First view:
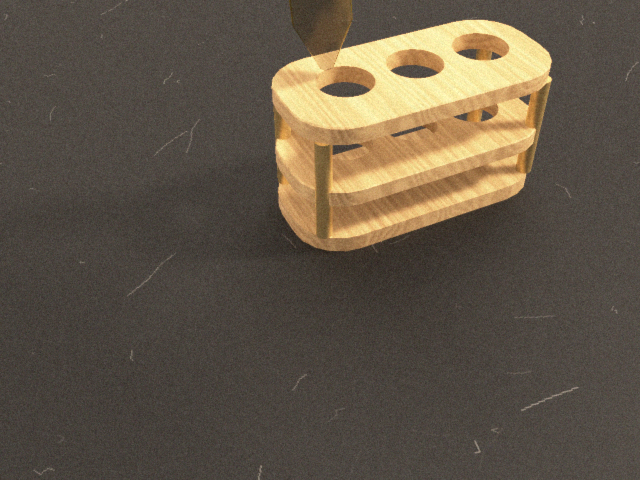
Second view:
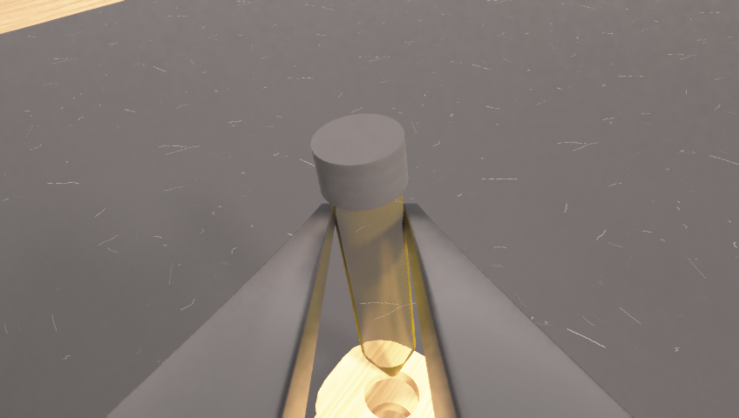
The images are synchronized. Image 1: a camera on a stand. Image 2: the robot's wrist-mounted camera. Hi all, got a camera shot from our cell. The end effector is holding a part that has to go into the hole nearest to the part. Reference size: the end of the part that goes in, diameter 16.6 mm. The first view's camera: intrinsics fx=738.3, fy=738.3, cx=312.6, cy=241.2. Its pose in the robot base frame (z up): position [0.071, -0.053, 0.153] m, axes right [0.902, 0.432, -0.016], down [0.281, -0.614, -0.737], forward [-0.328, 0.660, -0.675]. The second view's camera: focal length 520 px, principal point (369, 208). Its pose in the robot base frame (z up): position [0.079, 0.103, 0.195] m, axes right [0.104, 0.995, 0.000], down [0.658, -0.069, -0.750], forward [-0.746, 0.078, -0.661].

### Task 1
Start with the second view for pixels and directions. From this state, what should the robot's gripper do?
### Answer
Swing the part's tail end 7° right, pivoting on its leading end. Move the part 6 mm towards the camera. Then slide it straight in.
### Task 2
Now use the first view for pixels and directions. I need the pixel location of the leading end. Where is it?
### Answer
(326, 66)
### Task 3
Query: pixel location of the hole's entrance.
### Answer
(345, 81)
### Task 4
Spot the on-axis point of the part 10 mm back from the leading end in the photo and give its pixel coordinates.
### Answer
(323, 35)
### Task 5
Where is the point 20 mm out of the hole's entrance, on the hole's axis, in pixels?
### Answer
(346, 15)
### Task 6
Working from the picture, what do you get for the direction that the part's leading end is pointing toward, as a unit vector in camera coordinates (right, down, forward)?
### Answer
[0.09, 0.68, 0.73]
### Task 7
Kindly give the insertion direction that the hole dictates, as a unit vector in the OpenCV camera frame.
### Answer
[0.02, 0.74, 0.68]
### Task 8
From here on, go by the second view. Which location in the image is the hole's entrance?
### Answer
(391, 394)
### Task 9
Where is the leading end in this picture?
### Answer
(392, 371)
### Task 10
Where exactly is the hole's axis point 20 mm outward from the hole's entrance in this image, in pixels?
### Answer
(393, 358)
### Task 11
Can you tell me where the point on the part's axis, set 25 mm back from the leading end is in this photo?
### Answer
(385, 322)
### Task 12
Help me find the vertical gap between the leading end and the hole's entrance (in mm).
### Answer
3
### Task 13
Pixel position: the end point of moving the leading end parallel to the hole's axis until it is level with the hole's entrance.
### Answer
(392, 375)
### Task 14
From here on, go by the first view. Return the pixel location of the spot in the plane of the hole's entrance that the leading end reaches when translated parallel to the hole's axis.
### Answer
(326, 75)
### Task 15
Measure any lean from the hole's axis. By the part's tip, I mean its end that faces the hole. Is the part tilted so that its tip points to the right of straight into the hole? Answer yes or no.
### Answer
yes
